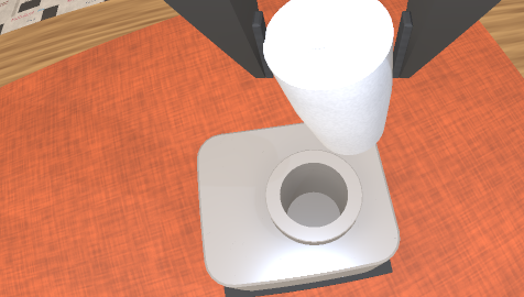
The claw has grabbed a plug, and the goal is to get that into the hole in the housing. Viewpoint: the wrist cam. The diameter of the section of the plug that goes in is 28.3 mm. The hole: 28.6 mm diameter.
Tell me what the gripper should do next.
Swing the plug's tail end 11° right, pivoting on its lower end. Shift the plug 10 mm left and 13 mm to the near side. Then slide it straight in.
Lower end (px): (349, 122)
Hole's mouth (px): (314, 194)
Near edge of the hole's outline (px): (309, 226)
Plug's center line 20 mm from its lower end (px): (341, 91)
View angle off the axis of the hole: 16°
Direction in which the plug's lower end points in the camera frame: [0.15, 0.52, 0.84]
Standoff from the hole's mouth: 44 mm
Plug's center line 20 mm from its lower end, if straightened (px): (356, 90)
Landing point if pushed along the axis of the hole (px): (340, 168)
